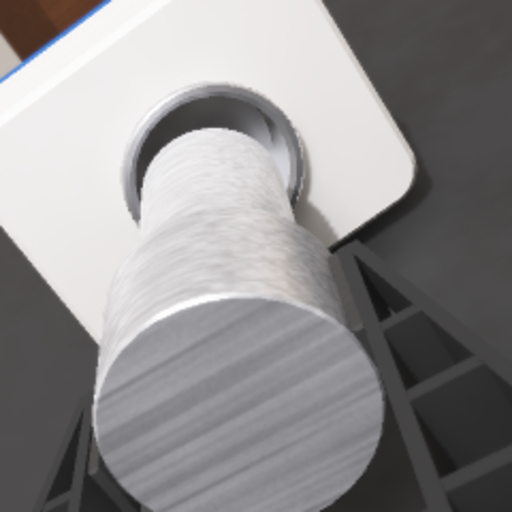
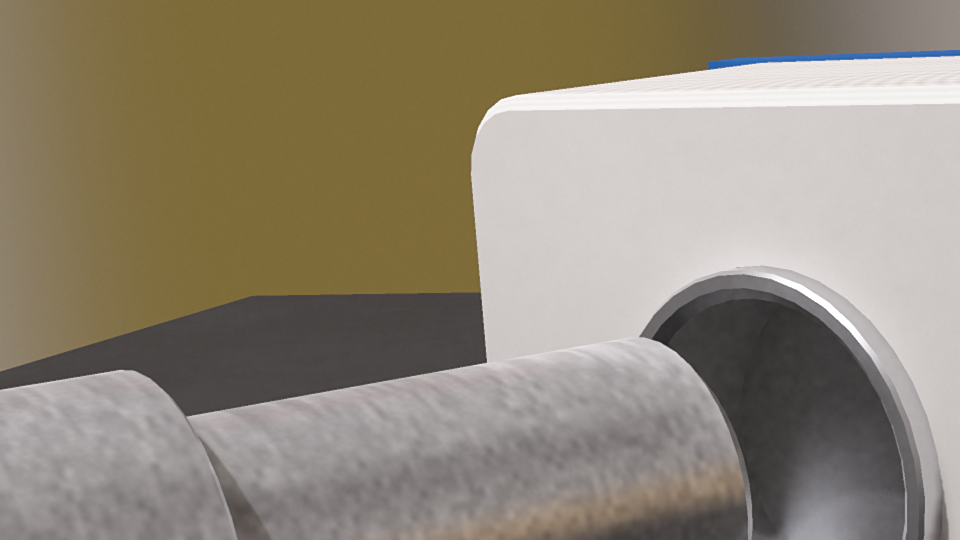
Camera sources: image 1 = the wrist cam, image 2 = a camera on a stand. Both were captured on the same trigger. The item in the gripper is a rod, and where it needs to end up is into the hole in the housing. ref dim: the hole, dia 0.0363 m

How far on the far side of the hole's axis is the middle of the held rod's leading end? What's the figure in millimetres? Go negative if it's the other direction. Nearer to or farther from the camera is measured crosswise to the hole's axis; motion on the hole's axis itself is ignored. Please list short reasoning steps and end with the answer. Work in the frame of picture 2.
Picture 2: tip at (672, 485), hole at (758, 474)
Picture 1: tip at (212, 192), hole at (214, 176)
Let g be the gap along the axis, d the offset away from picture 2's camera, and s the offset downward in picture 2
s ≈ -1.4 mm
In picture 2 it looks 8.6 mm out along the axis: 0.7 g + 0.71 d = 8.6
In picture 1 it looks -2.6 mm across the axis (right is positive): -0.97 d + 0.26 s = -2.6
Solving: g = 9.9 mm, d = 2.3 mm
Answer: 2.3
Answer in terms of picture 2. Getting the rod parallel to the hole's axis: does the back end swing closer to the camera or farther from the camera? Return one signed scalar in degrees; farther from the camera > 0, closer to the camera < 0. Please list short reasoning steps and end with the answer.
Tip at (672, 485)
20 mm back along its center line: (502, 522)
If it were straight, that would be at (525, 528)
The difference has a component of 23.6 px farther from the camera
At about 6.56 px/mm, that's 23.6 / 6.56 = 3.6 mm
Its back end leans asin(3.6 / 20) = 10° that way, so its tip points closer to the camera
Answer: -10
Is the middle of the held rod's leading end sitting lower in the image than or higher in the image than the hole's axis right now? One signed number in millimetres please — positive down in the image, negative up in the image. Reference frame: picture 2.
-1.4
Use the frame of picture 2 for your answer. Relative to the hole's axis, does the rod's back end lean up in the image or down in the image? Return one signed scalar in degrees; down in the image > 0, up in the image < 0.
-3
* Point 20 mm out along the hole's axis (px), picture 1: (233, 200)
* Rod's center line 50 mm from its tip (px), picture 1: (224, 302)
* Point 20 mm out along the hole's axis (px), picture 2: (619, 515)
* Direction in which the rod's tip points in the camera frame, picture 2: [0.86, -0.14, 0.49]
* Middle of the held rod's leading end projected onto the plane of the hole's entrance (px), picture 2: (739, 465)
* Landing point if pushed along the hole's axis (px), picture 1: (203, 180)
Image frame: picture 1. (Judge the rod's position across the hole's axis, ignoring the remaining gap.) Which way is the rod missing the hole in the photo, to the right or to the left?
It's missing it to the left.
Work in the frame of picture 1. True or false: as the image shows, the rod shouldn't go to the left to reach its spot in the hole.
True
